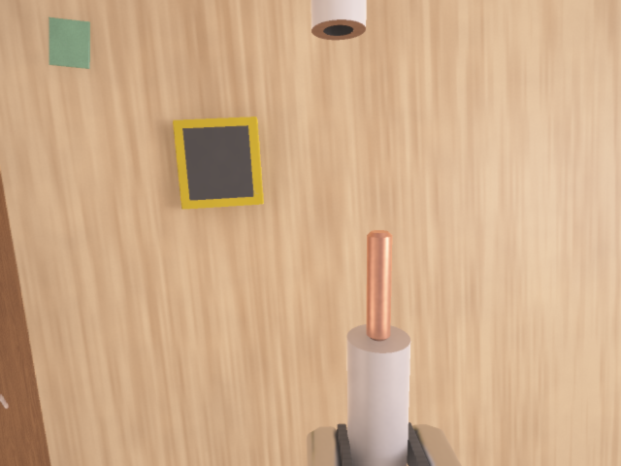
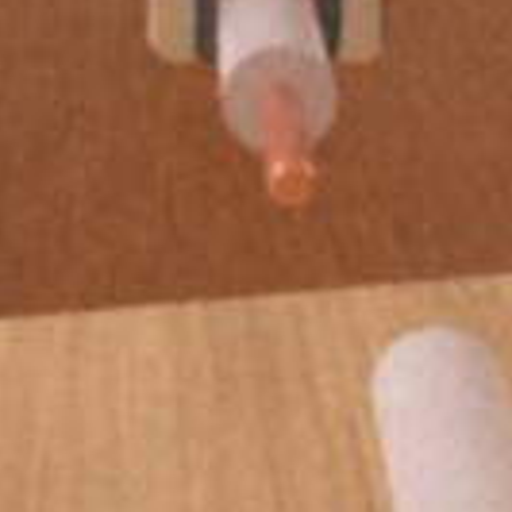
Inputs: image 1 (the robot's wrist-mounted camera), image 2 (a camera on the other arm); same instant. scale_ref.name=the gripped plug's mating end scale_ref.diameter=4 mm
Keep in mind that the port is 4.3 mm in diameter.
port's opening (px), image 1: [338, 30]
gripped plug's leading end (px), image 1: [379, 231]
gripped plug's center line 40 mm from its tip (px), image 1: [376, 451]
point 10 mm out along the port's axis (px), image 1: [338, 104]
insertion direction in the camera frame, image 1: [-0.01, -0.98, -0.18]
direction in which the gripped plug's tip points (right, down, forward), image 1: [-0.02, -0.98, -0.18]
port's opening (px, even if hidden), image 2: [436, 386]
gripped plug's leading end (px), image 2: [293, 184]
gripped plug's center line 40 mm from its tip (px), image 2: [266, 24]
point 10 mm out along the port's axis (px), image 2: [412, 300]
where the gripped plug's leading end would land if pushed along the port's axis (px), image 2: [322, 396]
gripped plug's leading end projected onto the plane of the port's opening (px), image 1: [384, 31]
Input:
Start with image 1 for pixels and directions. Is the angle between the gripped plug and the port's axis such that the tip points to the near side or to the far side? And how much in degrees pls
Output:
0°
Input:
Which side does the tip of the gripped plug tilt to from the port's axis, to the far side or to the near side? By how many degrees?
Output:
0°
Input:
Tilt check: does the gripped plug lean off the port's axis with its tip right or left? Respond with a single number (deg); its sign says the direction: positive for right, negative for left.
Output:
-1
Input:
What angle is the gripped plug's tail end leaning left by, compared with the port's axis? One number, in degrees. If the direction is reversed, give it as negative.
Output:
-1
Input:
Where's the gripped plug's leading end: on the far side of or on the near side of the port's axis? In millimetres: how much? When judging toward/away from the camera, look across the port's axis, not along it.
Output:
far side, 2 mm
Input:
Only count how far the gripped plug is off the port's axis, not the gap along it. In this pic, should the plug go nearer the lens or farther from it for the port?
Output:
Nearer
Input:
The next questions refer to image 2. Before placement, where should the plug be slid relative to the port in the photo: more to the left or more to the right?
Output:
It should be slid more to the right.
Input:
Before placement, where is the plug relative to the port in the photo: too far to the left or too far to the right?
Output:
It's too far to the left.
